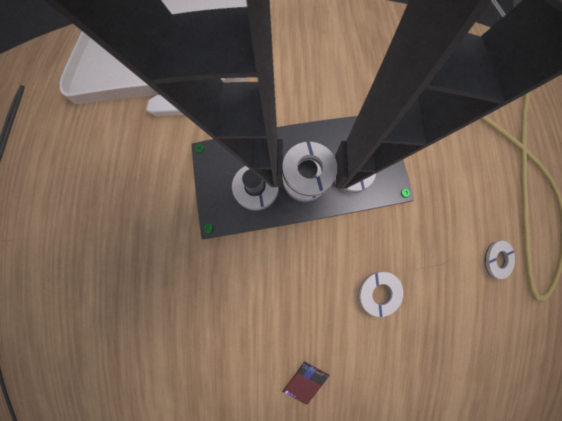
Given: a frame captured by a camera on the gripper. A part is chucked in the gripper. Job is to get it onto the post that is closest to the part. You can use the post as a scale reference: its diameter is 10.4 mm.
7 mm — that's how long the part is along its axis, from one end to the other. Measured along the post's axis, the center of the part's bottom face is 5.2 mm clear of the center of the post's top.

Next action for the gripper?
Swing the part's top 2° nearer to the camera, pivoting on its bottom. Move the part 1.0 mm to the left and 3.1 mm further from the camera. Then push it straight on.
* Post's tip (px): (307, 168)
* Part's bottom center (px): (309, 171)
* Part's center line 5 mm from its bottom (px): (309, 167)
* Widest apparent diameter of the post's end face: 20 px
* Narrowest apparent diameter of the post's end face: 19 px
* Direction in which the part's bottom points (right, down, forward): [0.00, 0.23, 0.97]
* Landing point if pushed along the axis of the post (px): (308, 174)
